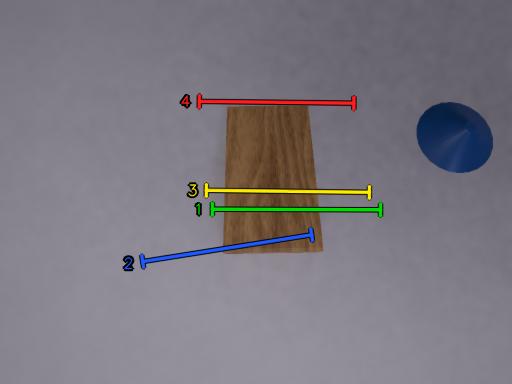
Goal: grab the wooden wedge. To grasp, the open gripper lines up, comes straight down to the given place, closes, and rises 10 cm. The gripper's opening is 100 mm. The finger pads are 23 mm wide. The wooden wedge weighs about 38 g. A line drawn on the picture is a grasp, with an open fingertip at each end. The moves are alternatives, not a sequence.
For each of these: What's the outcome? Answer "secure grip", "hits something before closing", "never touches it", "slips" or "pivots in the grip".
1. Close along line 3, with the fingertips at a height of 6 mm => secure grip
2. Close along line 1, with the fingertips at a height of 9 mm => secure grip
